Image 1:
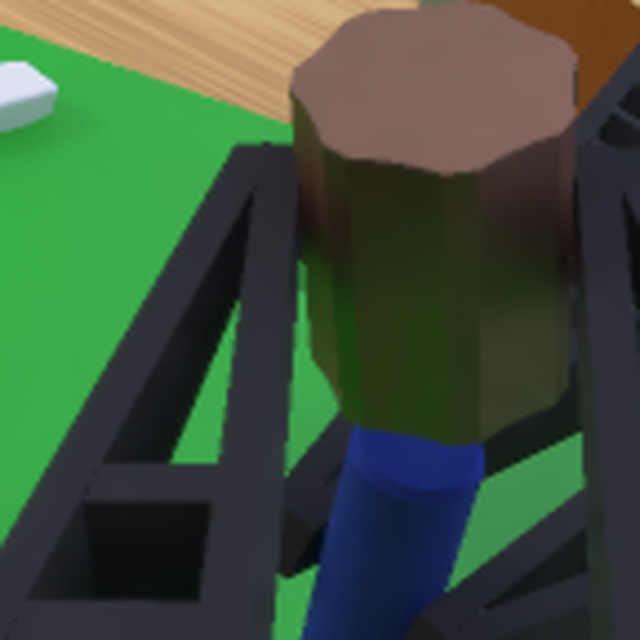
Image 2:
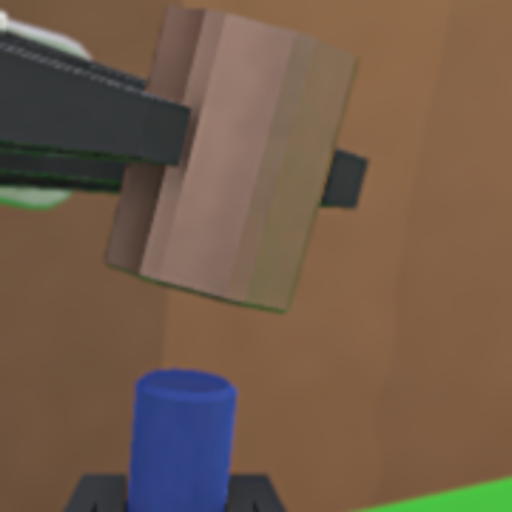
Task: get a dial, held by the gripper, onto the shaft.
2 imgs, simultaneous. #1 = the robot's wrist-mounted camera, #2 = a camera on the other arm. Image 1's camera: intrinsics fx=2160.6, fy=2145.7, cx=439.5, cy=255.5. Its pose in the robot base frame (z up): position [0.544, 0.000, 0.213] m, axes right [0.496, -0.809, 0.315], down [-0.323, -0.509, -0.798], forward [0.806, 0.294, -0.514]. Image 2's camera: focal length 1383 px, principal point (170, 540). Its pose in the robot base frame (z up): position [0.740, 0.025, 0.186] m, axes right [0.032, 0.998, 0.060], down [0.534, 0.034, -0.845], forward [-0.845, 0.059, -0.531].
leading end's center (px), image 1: (443, 355)
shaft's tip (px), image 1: (420, 445)
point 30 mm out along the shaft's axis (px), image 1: (536, 32)
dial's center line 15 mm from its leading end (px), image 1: (438, 145)
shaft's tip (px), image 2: (187, 380)
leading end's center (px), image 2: (196, 288)
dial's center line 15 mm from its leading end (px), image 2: (248, 90)
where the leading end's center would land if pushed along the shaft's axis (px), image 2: (188, 380)
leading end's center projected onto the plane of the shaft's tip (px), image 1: (418, 444)
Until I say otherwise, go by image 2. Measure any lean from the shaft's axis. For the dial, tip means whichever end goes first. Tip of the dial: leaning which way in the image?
Left
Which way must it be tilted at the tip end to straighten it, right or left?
right
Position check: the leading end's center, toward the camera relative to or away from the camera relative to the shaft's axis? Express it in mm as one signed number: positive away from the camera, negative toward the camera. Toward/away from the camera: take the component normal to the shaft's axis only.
-0.1
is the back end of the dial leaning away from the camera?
yes
